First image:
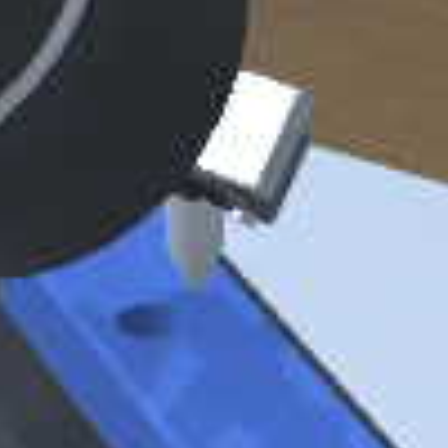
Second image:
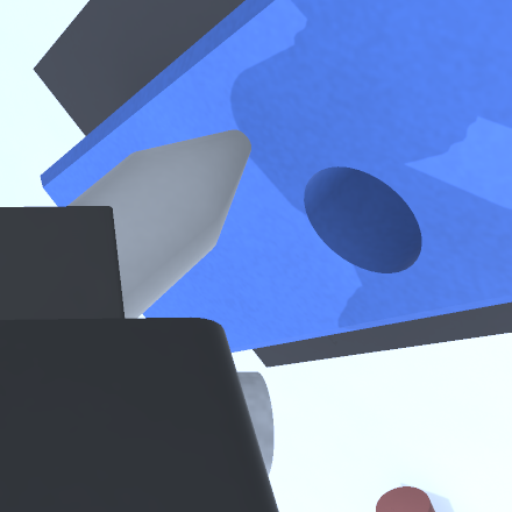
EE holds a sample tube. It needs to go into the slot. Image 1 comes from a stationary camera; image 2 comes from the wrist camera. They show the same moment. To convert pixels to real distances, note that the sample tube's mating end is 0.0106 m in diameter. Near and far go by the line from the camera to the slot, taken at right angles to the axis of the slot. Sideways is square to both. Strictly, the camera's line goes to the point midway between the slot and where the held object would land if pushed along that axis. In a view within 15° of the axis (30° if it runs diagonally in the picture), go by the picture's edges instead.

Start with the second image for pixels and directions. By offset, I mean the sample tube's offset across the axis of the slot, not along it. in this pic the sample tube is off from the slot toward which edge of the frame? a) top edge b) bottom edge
a

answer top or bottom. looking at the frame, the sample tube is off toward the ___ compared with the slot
top

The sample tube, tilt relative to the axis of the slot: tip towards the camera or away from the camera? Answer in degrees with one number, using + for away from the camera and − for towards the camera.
0

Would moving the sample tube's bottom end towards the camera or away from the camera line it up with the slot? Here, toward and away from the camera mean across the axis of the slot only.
Towards
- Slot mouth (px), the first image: (147, 321)
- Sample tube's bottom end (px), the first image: (195, 286)
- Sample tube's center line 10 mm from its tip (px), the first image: (194, 238)
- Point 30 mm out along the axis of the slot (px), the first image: (143, 173)
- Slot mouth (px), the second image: (360, 221)
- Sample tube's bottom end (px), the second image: (239, 142)
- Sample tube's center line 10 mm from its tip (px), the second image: (164, 207)
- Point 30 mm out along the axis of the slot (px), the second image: (122, 458)
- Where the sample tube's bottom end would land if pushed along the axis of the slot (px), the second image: (250, 132)
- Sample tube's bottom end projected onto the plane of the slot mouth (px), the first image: (195, 294)

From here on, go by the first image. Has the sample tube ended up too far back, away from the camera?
Yes
